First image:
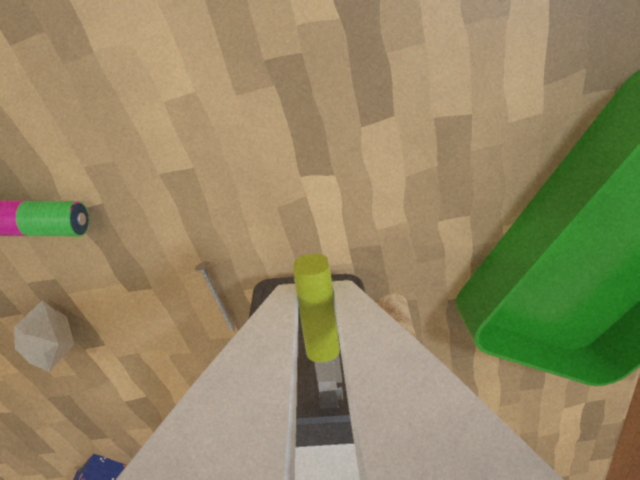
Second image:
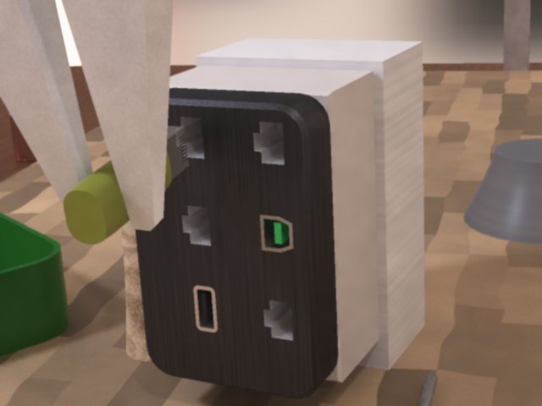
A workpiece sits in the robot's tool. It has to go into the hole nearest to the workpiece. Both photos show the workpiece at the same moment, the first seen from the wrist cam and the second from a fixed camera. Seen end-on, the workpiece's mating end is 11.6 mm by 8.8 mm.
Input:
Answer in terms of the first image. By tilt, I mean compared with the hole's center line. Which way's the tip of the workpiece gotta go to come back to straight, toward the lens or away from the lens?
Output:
Away

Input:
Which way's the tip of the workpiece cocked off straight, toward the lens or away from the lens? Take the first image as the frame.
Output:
Toward

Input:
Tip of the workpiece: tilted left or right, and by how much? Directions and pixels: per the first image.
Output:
Right by 4°

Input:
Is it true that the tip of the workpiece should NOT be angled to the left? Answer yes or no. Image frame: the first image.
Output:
no

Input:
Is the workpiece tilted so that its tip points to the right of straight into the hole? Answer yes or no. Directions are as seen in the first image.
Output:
yes
